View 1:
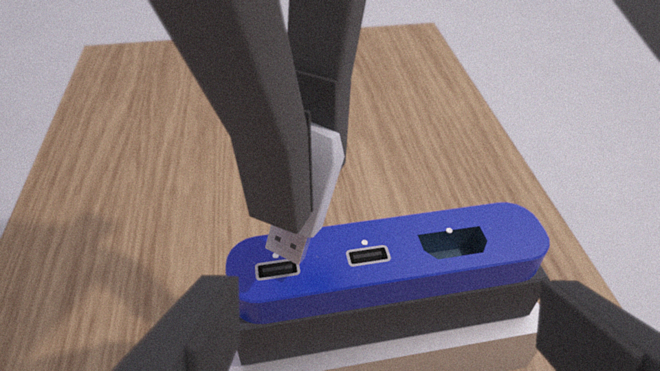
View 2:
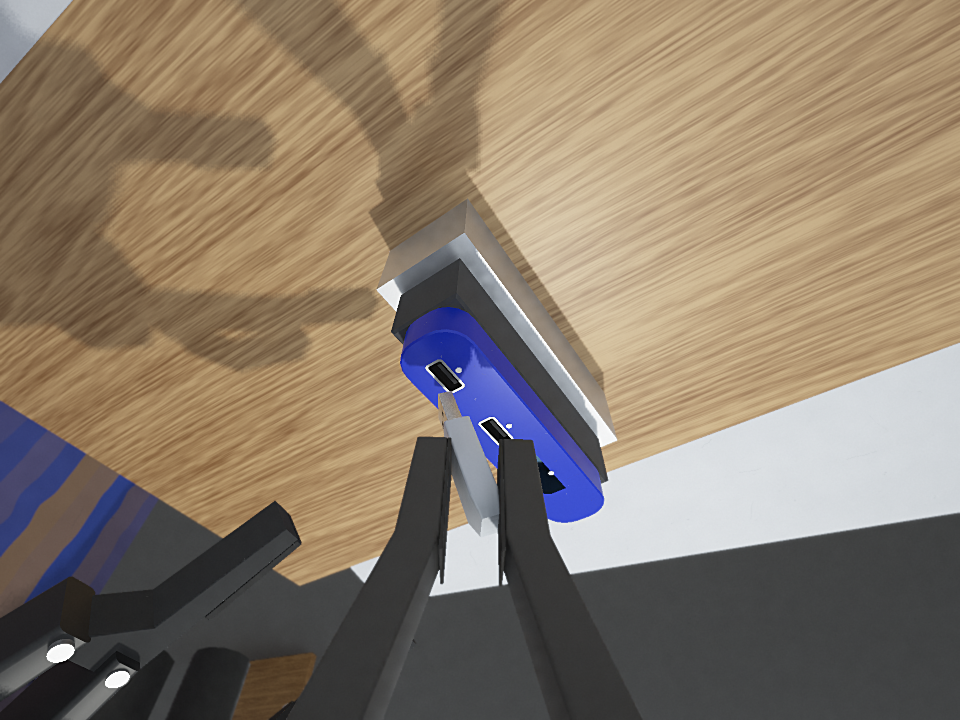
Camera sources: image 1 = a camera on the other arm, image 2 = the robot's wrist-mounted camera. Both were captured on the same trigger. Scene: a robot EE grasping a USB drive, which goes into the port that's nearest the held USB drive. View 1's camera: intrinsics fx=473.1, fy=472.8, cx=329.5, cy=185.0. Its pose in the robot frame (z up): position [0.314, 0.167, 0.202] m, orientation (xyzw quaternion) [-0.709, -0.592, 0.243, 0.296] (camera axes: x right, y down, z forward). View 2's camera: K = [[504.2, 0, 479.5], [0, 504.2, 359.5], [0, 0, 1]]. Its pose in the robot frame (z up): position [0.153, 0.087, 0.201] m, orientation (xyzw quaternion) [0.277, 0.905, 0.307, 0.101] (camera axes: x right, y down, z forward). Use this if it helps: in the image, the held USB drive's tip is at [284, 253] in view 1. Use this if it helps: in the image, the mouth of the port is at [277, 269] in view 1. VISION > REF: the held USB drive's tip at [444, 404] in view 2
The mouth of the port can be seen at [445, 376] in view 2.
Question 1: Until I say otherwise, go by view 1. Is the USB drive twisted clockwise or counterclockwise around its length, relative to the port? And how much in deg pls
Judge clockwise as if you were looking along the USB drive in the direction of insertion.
clockwise, 36 degrees
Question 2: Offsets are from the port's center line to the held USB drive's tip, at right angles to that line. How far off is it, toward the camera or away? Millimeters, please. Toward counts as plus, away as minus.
+1.4 mm
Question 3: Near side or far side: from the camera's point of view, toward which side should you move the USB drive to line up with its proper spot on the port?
Far side
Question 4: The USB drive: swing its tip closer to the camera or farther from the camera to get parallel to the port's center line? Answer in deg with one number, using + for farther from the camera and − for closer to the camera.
+12
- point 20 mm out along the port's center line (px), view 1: [272, 229]
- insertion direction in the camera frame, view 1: [-0.01, 0.71, 0.71]
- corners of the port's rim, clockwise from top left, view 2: [427, 367], [439, 360], [462, 385], [450, 392]
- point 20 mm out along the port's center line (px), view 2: [440, 419]
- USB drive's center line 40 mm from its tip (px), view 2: [486, 516]
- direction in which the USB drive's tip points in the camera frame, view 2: [-0.32, -0.68, 0.66]
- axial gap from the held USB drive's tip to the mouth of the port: 9.7 mm
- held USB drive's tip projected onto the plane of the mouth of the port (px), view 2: [446, 384]
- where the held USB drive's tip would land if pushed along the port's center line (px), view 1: [286, 271]
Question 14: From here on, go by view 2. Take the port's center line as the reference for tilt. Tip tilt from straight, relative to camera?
6° toward the camera.
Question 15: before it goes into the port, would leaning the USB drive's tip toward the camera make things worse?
yes
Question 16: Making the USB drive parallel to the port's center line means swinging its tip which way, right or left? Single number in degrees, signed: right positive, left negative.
+20
